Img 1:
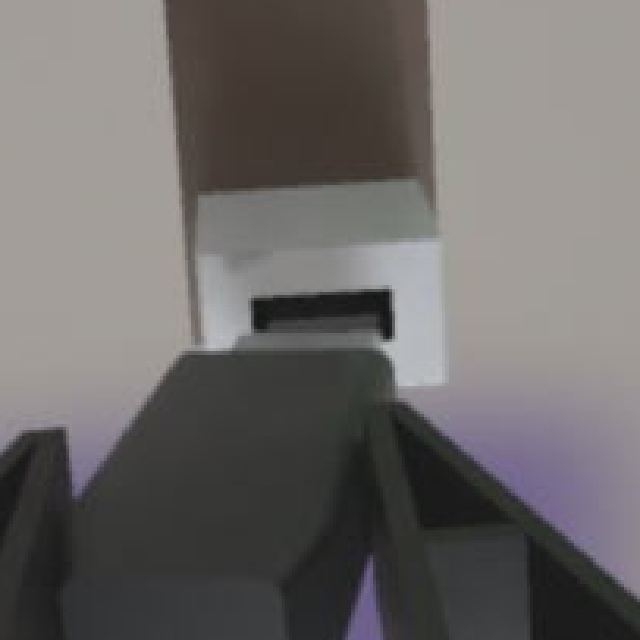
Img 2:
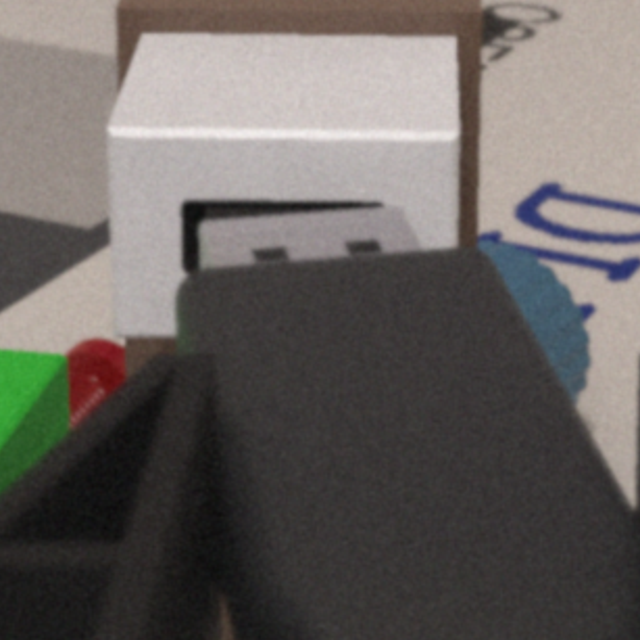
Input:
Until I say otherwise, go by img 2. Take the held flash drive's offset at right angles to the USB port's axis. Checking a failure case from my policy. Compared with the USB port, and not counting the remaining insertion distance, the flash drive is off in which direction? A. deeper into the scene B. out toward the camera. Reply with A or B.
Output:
B
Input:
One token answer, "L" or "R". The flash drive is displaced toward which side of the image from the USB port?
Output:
R
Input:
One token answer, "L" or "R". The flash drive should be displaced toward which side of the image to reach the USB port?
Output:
L
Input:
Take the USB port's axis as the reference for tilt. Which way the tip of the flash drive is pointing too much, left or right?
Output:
It points too much to the left.
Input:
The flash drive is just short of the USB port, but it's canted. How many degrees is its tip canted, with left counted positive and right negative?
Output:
+12°
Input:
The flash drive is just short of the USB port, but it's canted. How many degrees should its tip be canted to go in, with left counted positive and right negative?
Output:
-12°
